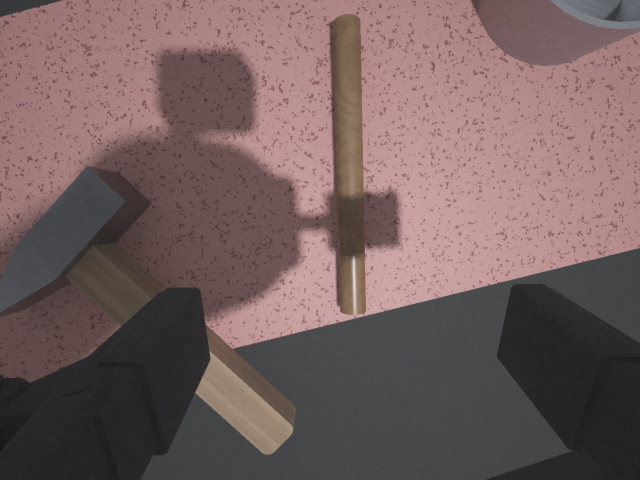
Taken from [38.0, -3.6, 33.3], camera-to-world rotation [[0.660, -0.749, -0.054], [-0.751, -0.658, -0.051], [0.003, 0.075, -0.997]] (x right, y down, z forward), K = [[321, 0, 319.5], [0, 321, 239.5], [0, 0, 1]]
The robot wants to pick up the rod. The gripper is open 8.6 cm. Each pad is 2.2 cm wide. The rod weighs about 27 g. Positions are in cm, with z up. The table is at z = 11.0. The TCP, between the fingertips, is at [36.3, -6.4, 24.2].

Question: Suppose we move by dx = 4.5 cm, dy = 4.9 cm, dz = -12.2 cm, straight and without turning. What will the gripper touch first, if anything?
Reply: Nothing

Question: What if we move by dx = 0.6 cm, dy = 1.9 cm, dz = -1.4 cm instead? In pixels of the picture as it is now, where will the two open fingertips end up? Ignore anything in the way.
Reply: [187, 259] and [448, 257]

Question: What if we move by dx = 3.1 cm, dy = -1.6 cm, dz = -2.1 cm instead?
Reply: [317, 270] and [562, 267]
